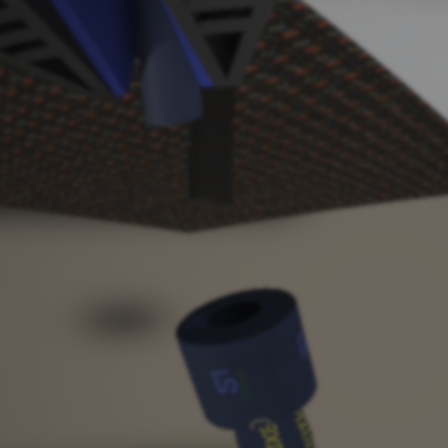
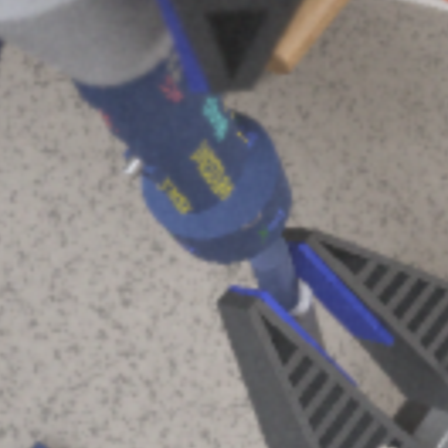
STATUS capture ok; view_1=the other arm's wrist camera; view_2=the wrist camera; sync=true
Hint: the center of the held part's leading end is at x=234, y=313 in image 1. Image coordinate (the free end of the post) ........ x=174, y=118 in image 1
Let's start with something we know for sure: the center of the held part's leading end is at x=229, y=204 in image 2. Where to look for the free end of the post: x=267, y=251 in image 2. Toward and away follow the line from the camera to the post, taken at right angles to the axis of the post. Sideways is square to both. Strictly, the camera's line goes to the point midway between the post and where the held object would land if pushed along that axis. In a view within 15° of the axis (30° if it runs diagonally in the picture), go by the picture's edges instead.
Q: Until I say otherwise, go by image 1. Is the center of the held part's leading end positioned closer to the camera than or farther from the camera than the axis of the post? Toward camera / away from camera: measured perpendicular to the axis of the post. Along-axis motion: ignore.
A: Closer

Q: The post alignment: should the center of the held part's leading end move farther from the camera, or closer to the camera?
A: Farther

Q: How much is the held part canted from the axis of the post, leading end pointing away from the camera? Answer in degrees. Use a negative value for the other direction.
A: 9.6

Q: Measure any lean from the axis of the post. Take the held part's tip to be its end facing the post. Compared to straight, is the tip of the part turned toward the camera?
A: No

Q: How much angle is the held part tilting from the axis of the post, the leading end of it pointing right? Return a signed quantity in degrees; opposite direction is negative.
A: -6.5
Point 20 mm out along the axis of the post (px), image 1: x=195, y=259
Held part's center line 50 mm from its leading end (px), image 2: x=121, y=36
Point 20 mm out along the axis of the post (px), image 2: x=247, y=192
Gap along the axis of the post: 27.1 mm
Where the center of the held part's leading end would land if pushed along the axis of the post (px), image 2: x=259, y=283
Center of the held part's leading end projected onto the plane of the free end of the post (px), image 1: x=209, y=120

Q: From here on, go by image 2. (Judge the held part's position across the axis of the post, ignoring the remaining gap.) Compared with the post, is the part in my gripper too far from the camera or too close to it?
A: It's too close to the camera.

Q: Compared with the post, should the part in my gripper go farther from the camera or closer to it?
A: It should go farther from the camera.
